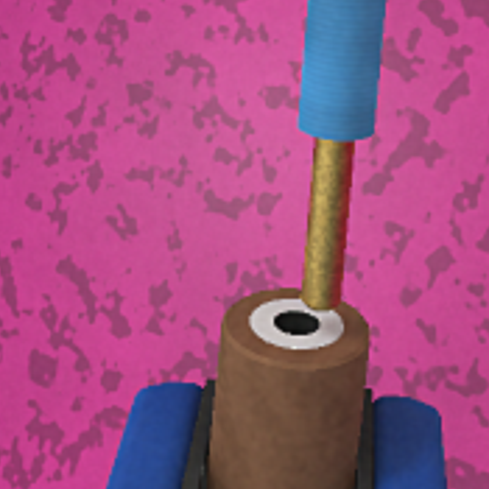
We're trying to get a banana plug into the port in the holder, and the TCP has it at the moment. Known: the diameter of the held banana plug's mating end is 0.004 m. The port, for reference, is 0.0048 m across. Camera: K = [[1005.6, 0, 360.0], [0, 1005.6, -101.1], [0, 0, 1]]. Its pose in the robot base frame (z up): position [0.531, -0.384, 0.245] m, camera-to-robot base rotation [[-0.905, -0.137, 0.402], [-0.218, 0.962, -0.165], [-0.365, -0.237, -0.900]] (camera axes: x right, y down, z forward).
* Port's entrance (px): (296, 323)
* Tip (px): (320, 304)
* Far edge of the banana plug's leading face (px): (321, 297)
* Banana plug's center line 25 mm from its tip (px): (342, 57)
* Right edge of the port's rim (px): (320, 325)
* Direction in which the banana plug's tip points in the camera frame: [-0.09, 0.99, 0.09]
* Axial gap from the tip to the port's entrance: 2.6 mm
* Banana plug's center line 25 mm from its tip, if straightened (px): (346, 58)
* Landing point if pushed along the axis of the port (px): (317, 329)
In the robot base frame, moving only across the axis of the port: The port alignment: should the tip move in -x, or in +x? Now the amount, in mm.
+x, 2.3 mm
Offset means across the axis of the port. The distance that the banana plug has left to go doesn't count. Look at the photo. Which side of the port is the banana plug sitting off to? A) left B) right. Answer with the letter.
B
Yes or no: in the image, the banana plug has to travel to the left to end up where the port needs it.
Yes
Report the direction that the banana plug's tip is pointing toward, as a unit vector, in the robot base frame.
[-0.02, 0.96, -0.29]
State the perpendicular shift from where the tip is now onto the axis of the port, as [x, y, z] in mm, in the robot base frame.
[2.3, 0.0, 0.1]
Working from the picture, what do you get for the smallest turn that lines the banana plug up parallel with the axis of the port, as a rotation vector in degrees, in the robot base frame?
[0, 0, -1]
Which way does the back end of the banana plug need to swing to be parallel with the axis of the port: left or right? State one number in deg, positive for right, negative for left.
1.0
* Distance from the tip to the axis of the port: 2.3 mm
